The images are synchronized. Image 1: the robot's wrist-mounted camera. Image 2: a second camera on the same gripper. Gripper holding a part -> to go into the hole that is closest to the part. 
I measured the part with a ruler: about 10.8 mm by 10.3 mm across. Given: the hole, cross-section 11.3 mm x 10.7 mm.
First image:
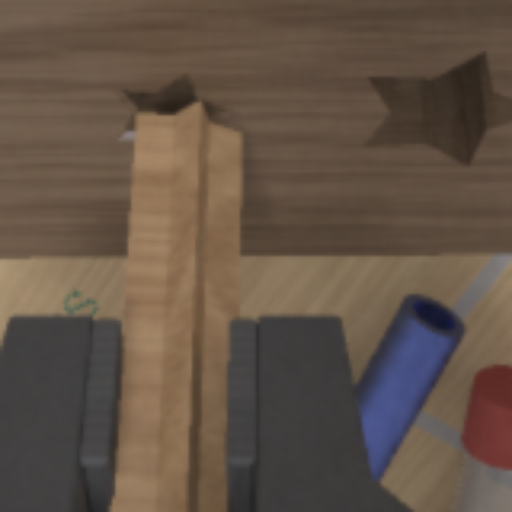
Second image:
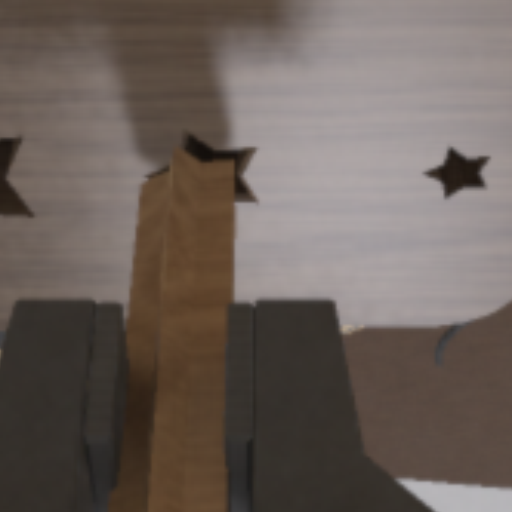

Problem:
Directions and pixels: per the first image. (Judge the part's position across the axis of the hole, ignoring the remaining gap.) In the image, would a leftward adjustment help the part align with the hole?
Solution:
Yes
